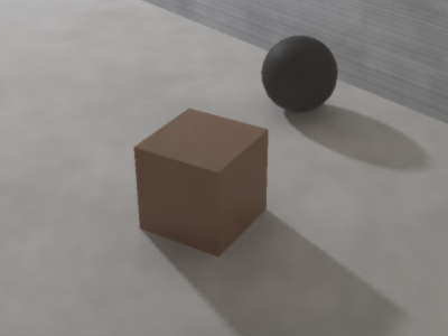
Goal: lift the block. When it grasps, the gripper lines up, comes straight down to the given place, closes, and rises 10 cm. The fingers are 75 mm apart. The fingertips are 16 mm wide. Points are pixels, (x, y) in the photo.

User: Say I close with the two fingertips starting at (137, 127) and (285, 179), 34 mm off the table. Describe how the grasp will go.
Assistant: It's held firmly, and lifts cleanly.
